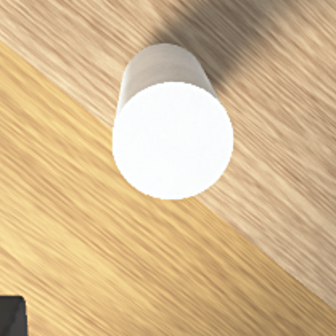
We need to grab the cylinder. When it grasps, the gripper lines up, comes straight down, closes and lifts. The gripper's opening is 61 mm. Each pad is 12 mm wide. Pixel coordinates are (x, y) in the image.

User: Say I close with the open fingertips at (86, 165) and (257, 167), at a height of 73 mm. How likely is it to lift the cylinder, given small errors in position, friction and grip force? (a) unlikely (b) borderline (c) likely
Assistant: b
